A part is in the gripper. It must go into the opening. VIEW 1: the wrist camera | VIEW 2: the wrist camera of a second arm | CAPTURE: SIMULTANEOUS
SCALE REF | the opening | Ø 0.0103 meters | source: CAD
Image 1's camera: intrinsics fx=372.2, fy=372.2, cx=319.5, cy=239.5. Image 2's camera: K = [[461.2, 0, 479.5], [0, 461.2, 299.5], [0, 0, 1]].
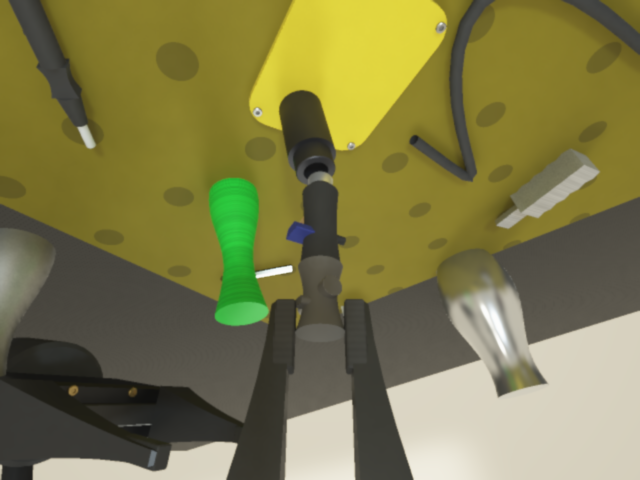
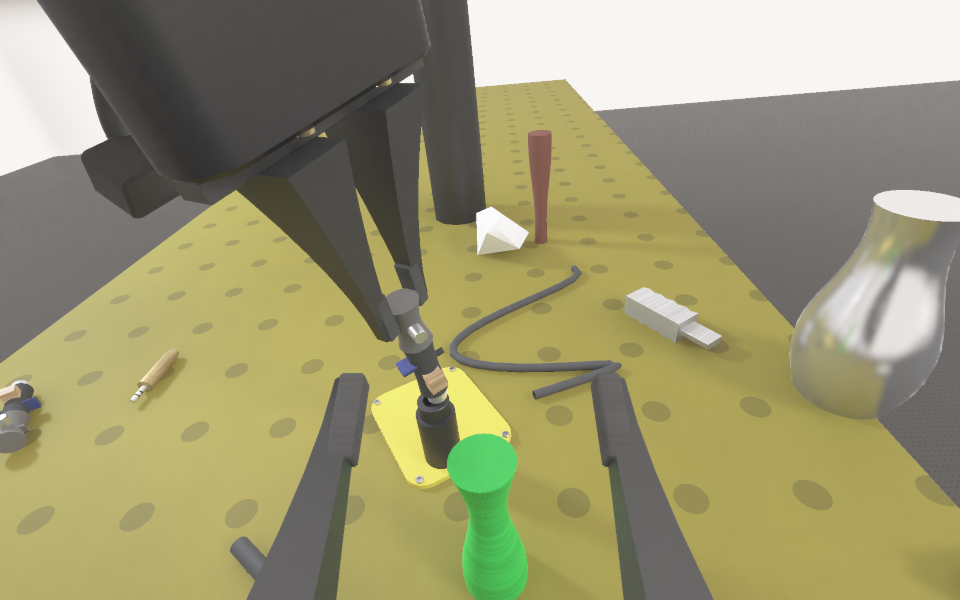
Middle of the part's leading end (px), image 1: (320, 180)
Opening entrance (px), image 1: (316, 171)
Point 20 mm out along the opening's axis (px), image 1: (325, 209)
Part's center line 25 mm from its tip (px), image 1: (320, 229)
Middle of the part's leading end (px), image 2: (437, 395)
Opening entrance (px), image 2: (432, 399)
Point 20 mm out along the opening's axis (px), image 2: (427, 369)
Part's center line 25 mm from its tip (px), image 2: (425, 363)
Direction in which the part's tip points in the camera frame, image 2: [0.17, 0.73, 0.67]
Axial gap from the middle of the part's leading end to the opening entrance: 2 mm
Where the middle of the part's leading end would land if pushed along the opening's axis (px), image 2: (438, 399)
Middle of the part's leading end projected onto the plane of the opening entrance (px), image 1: (319, 175)
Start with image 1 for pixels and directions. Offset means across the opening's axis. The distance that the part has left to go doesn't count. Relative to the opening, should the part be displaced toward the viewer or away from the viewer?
Toward the viewer
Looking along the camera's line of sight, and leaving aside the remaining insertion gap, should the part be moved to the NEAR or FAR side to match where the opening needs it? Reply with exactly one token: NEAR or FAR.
NEAR
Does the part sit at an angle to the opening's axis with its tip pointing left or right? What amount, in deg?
10° right
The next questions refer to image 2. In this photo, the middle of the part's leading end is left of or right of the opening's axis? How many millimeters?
3 mm right
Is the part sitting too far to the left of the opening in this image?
No
